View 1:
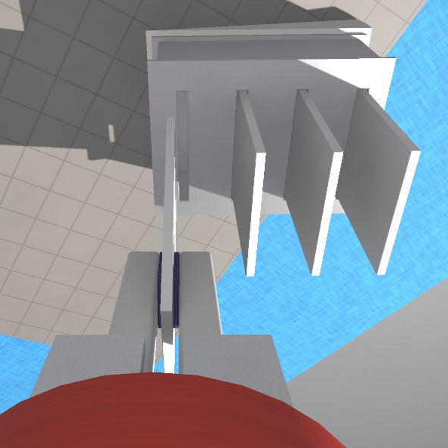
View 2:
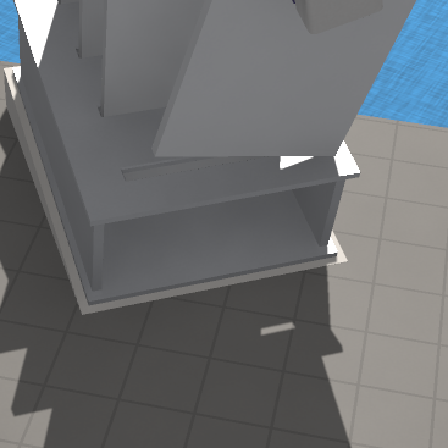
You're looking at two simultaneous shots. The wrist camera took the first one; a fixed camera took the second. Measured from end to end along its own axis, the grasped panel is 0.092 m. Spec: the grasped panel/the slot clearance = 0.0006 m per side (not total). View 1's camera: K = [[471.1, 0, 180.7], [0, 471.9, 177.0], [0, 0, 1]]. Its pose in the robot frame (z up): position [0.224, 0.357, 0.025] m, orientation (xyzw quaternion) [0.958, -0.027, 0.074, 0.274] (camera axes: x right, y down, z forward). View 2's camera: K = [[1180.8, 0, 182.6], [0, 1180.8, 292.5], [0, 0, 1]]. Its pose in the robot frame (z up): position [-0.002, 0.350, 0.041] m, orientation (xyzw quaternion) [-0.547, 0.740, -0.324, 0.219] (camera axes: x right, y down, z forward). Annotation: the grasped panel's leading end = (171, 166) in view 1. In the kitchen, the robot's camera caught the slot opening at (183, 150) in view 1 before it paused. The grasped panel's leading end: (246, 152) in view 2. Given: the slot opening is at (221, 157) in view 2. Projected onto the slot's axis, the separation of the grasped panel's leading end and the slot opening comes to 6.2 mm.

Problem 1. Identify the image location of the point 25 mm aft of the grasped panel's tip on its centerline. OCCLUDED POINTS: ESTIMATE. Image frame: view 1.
(171, 205)
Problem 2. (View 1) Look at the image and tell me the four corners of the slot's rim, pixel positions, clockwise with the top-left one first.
(177, 91), (187, 91), (188, 200), (179, 201)
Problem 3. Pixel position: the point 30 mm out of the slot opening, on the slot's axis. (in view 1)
(183, 184)
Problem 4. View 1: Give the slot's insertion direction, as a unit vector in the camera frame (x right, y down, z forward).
[0.00, -0.53, 0.85]
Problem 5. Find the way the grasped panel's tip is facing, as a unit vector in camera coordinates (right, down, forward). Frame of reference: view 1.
[0.00, -0.70, 0.72]
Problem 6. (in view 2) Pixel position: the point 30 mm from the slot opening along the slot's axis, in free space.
(232, 80)
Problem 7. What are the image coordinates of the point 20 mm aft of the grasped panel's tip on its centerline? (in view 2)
(269, 100)
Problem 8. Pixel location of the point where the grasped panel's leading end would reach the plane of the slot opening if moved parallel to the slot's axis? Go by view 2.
(243, 167)
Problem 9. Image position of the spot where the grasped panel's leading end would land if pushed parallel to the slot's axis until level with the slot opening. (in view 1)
(172, 159)
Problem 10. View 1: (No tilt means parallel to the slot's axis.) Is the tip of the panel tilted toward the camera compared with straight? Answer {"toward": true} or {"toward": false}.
{"toward": true}
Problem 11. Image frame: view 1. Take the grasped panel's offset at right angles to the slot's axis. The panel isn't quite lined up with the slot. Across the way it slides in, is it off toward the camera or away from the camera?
away
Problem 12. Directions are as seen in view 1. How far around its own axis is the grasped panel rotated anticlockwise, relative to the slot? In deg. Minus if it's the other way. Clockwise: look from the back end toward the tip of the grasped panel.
-1
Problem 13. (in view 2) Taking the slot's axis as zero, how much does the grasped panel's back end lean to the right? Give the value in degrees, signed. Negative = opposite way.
11
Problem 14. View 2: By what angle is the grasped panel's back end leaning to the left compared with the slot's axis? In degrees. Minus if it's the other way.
-11
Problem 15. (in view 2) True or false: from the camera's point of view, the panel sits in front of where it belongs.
True
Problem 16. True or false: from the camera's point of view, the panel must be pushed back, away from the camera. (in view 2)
True
